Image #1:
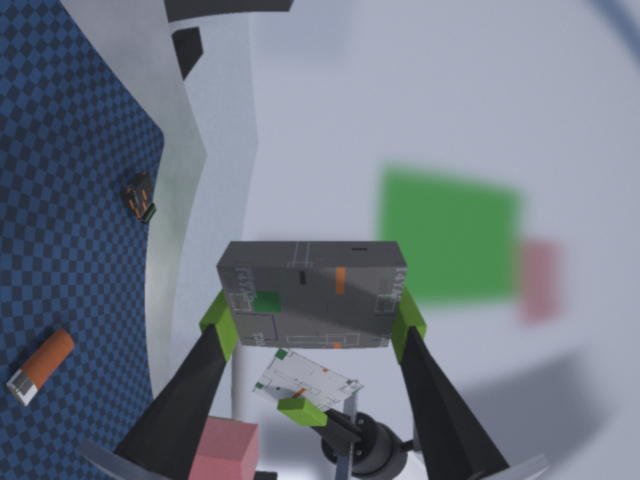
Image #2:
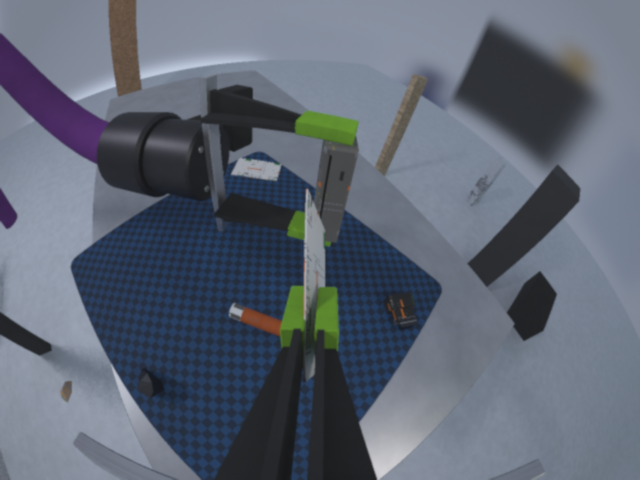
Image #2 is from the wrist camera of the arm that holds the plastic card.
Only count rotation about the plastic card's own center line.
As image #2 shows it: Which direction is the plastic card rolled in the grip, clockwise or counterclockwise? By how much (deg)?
Counterclockwise, 8°

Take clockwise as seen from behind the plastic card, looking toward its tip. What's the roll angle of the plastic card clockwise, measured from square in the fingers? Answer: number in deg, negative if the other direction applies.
-8

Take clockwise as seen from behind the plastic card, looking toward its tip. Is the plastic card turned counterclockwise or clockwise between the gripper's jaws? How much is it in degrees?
Counterclockwise, 8°

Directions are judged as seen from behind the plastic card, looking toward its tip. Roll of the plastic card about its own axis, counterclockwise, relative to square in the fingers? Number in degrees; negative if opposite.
8
